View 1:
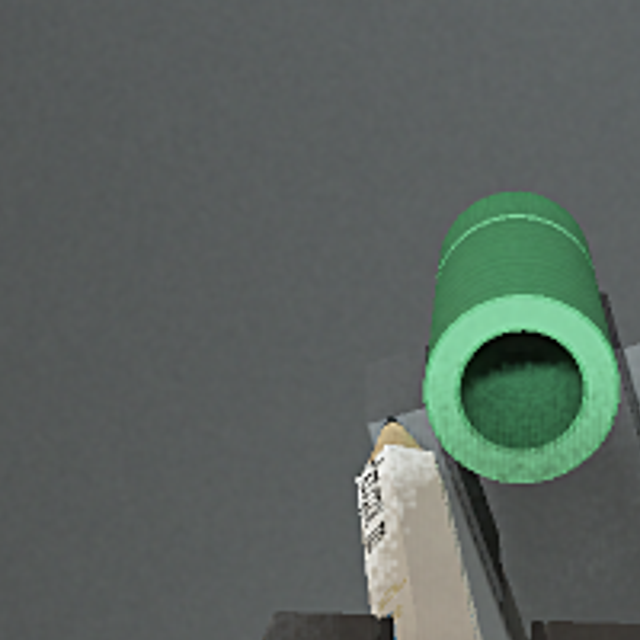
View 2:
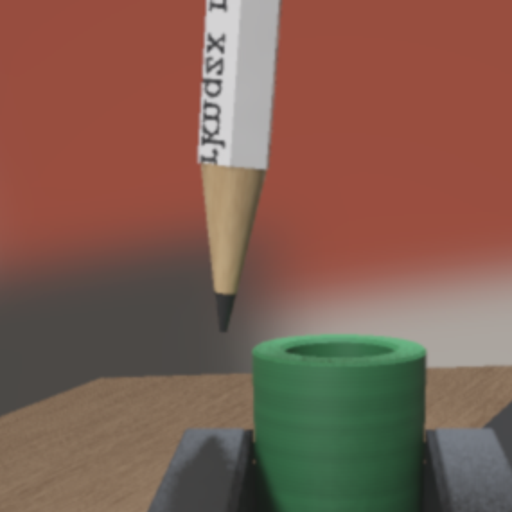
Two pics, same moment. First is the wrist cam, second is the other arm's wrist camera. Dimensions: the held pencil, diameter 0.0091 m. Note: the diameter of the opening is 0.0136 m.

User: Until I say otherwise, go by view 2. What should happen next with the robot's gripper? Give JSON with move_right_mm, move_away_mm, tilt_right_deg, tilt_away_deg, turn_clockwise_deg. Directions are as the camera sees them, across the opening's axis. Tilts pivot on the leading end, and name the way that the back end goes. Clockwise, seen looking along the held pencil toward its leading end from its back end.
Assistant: {"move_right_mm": 14.2, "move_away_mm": -2.6, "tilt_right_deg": -6, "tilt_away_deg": 3, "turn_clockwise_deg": 0}
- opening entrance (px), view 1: [521, 392]
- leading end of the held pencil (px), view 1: [390, 420]
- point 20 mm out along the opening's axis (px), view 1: [525, 453]
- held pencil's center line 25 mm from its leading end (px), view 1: [405, 504]
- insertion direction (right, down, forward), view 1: [0.03, -0.42, 0.91]
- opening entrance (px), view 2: [339, 347]
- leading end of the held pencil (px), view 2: [223, 331]
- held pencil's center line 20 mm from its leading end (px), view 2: [234, 164]
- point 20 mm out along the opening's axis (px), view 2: [339, 177]
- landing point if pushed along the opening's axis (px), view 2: [223, 344]
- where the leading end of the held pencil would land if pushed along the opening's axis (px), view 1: [391, 415]
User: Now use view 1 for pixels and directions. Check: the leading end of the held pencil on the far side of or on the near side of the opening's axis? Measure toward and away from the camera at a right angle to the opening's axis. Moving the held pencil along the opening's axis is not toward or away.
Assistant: far side
